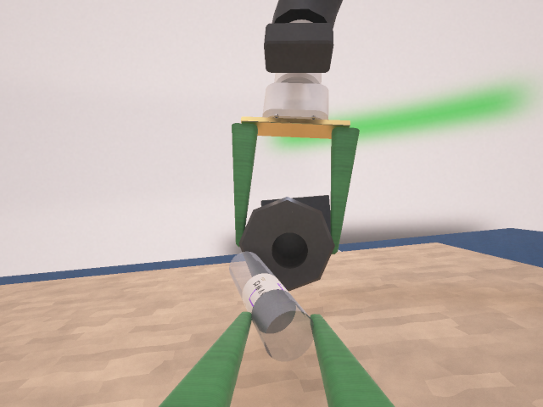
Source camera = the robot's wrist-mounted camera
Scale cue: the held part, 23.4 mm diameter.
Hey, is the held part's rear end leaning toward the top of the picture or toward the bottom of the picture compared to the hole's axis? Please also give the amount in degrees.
7 degrees down
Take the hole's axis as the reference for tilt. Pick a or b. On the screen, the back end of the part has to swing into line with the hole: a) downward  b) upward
b
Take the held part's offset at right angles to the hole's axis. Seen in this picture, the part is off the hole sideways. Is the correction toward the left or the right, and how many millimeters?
Toward the right, 31.6 mm
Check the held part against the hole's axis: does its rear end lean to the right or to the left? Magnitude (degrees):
22 degrees right
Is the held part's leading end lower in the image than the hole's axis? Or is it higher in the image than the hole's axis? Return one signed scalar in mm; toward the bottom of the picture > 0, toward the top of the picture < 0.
10.5
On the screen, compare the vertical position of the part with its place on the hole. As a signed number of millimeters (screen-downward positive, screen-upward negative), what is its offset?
+10.5 mm
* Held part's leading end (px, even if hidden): (245, 267)
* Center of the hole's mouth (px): (289, 250)
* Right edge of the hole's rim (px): (307, 250)
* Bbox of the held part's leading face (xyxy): [230, 252, 259, 281]
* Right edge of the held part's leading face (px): (259, 265)
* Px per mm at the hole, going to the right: 1.4
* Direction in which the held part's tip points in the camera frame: [-0.31, -0.14, 0.94]
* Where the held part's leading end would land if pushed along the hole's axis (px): (247, 264)
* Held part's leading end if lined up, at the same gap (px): (289, 252)
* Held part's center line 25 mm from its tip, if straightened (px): (239, 276)
